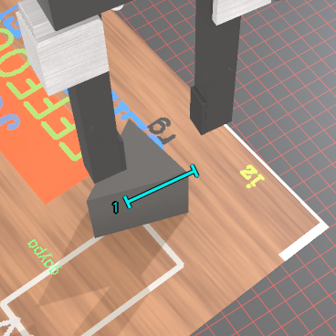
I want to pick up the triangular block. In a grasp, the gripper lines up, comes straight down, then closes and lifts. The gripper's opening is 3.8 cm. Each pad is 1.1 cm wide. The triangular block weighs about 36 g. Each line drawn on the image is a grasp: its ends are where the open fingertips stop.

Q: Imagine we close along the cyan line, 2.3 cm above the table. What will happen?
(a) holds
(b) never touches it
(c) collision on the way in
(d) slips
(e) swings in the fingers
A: c
